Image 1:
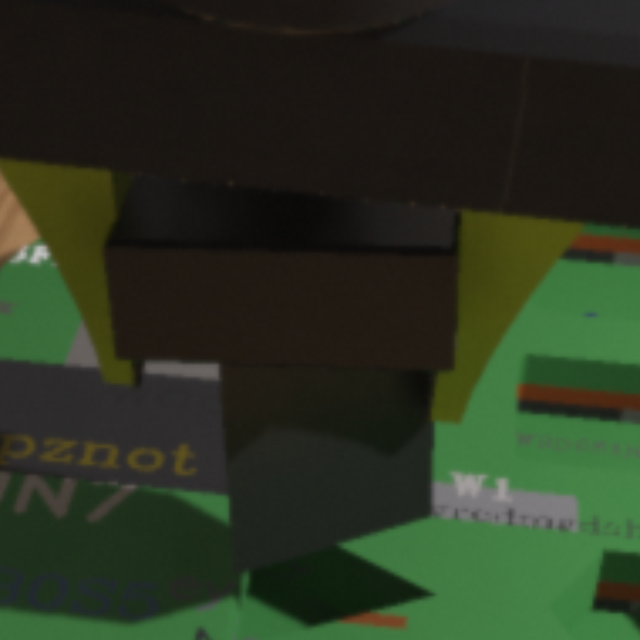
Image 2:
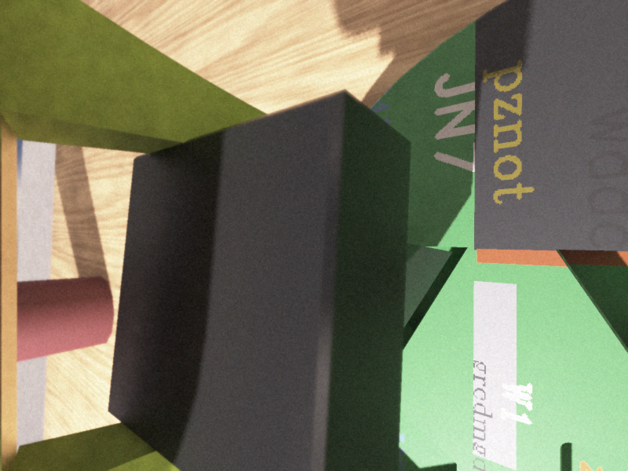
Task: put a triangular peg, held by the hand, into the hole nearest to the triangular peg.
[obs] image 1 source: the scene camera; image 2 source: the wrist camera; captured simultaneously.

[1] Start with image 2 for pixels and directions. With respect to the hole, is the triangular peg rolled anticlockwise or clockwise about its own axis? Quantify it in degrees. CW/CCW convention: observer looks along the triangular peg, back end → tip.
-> 0°
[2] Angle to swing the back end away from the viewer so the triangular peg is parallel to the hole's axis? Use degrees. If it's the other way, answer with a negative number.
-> 1
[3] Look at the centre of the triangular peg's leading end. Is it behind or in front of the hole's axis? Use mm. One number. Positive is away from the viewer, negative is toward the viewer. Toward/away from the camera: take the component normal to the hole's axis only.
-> -1.8
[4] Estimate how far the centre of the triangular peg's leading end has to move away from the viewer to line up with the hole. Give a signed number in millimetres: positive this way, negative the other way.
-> 1.8
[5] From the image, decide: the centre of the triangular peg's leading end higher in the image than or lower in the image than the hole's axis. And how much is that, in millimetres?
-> lower, 0.4 mm
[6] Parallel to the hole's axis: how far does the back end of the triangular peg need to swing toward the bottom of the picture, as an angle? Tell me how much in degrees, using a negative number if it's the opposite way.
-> 4
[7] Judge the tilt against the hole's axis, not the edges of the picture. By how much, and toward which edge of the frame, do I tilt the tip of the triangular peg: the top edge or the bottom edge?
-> 4° toward the top edge
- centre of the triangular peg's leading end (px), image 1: (309, 511)
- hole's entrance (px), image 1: (304, 580)
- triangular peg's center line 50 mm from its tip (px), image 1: (301, 271)
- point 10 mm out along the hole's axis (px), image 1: (307, 540)
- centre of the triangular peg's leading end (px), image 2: (387, 285)
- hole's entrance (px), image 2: (402, 281)
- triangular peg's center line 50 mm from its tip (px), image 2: (277, 291)
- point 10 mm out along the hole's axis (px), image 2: (390, 283)
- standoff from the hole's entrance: 15.4 mm
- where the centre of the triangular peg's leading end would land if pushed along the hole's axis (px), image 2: (407, 281)
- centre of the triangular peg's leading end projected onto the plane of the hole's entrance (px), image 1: (305, 574)
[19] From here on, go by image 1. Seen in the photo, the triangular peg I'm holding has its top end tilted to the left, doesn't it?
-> Yes
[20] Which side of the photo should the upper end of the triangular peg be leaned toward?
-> The right.
